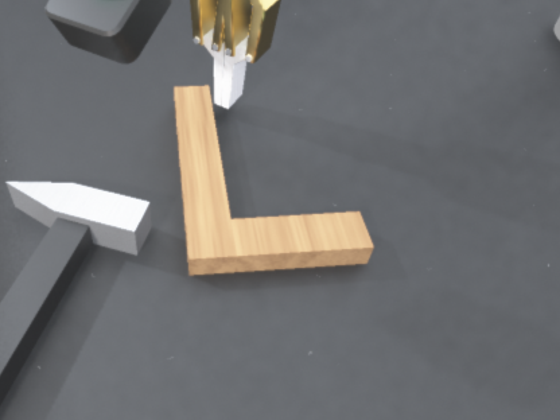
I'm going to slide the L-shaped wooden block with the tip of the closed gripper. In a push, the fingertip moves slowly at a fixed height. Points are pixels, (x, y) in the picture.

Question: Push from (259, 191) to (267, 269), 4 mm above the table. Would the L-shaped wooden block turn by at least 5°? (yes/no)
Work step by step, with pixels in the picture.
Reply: In the picture, it goes mostly down.
The center of mass is at (229, 188).
The push's line passes right of the center of mass.
Pushing down, right of the center of mass, turns it clockwise.
Answer: yes
